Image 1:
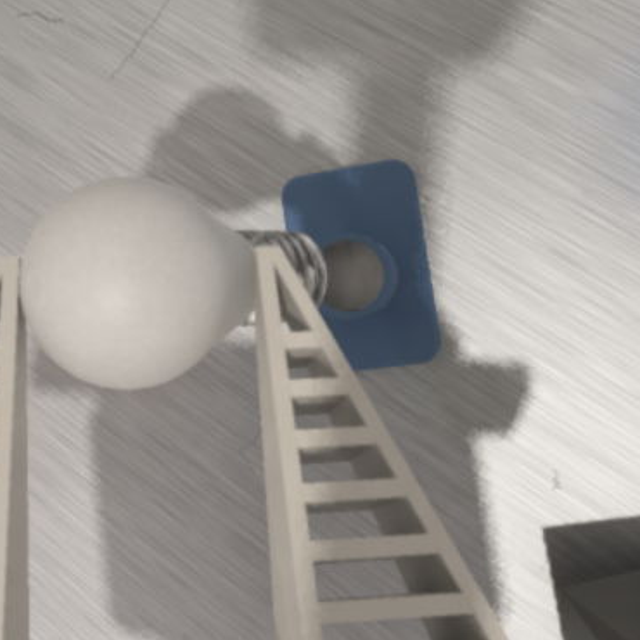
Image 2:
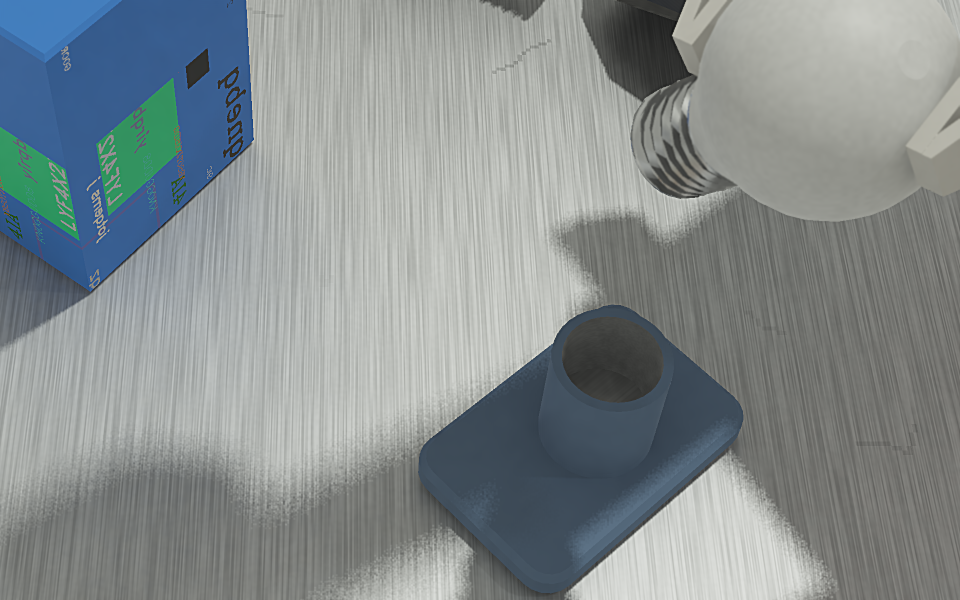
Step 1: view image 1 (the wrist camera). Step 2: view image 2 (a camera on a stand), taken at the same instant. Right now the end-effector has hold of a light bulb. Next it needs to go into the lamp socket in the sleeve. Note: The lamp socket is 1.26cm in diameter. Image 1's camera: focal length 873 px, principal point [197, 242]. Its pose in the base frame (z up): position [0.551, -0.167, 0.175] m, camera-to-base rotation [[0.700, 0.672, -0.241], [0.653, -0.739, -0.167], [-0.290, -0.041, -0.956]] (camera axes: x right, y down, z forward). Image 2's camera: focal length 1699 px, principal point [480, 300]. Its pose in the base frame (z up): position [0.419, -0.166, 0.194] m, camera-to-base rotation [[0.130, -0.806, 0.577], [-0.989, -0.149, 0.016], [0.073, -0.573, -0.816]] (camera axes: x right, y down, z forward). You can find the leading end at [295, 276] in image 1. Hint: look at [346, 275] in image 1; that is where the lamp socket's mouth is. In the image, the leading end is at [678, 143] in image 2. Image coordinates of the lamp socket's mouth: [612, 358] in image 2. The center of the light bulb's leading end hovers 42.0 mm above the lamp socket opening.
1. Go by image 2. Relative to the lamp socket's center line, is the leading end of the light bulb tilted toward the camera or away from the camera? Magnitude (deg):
Away, 22°

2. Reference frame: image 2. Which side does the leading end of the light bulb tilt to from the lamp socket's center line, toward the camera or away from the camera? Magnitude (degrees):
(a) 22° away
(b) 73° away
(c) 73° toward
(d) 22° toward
a

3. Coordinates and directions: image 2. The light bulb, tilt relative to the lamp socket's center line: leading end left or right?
Left

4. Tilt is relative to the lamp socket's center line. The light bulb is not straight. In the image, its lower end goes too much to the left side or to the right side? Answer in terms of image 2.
left

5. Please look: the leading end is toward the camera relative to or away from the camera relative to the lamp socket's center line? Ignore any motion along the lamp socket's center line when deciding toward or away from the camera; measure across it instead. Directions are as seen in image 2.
Toward

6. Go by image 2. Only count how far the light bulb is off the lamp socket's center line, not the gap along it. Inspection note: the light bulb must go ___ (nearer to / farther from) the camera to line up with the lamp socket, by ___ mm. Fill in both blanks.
Farther from, 0.7 mm

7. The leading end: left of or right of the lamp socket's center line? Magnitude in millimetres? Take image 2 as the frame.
Right, 1.1 mm

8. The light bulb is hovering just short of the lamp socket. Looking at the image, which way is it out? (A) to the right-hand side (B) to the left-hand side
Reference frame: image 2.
A
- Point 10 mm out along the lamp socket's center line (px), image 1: [338, 275]
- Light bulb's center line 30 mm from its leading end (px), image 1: [97, 283]
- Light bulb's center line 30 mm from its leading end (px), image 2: [856, 80]
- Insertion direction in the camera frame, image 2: [-0.07, 0.57, 0.82]
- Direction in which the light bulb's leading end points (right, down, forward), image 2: [-0.41, 0.10, 0.91]
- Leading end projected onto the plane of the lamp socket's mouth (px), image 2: [620, 365]
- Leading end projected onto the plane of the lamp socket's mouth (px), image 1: [339, 277]
